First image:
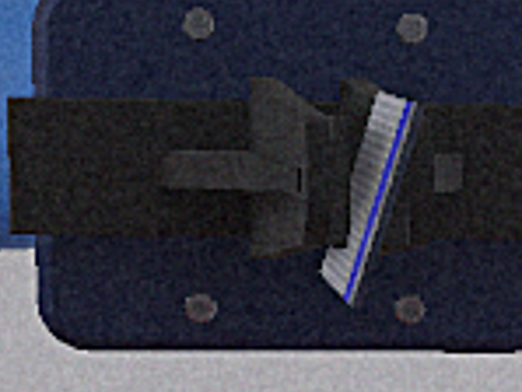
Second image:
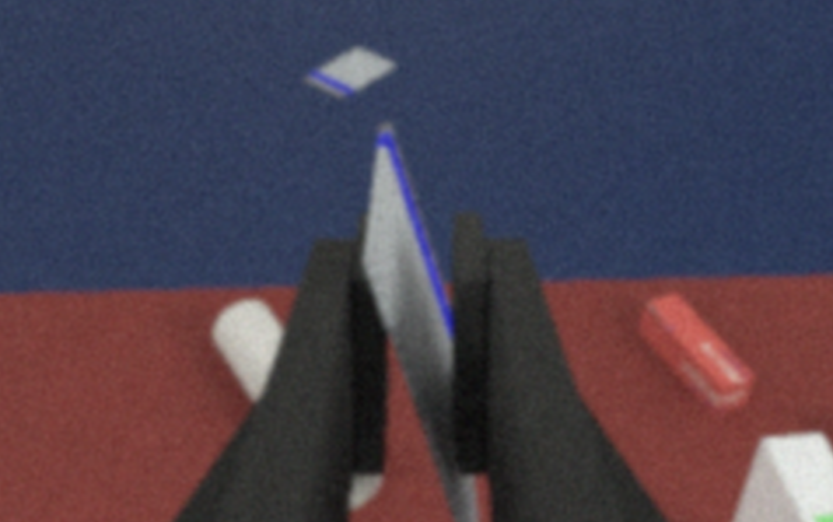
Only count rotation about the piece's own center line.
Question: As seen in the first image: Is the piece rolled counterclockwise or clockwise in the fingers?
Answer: Clockwise
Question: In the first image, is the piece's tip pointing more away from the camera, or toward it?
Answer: Toward
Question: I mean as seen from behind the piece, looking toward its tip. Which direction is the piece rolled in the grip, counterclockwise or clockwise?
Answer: Counterclockwise
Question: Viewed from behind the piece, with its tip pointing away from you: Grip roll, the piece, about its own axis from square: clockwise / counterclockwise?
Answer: Counterclockwise
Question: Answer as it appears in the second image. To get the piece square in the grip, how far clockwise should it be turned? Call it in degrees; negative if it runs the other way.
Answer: 18
